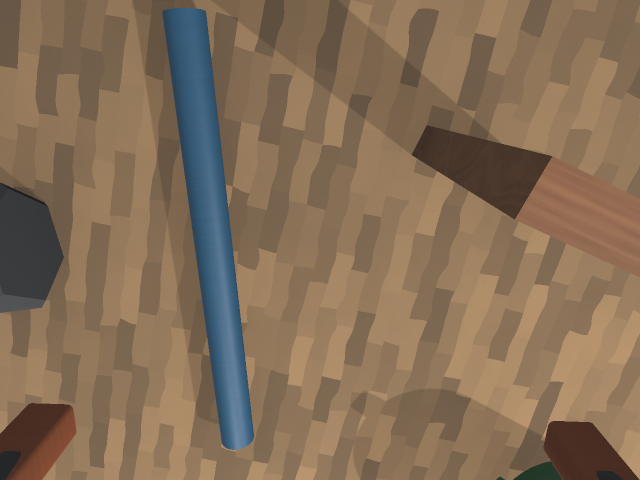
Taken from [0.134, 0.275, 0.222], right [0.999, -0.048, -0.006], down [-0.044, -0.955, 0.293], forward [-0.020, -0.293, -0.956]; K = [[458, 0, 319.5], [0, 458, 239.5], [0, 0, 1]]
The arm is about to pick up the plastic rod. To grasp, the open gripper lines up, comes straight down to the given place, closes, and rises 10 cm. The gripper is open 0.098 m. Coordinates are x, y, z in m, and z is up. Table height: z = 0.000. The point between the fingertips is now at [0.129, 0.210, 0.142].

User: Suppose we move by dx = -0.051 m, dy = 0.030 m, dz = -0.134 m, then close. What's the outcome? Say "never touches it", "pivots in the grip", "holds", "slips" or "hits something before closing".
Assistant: holds

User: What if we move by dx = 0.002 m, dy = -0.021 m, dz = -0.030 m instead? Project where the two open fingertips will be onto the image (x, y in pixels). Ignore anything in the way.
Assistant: [153, 411] and [497, 423]

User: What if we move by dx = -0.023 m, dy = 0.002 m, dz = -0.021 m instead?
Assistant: [27, 361] and [415, 374]

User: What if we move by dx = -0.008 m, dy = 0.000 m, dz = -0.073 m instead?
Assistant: [159, 284] and [429, 294]

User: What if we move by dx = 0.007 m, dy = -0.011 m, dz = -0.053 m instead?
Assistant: [187, 337] and [488, 347]

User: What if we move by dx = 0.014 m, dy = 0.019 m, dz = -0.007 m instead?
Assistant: [140, 319] and [602, 335]
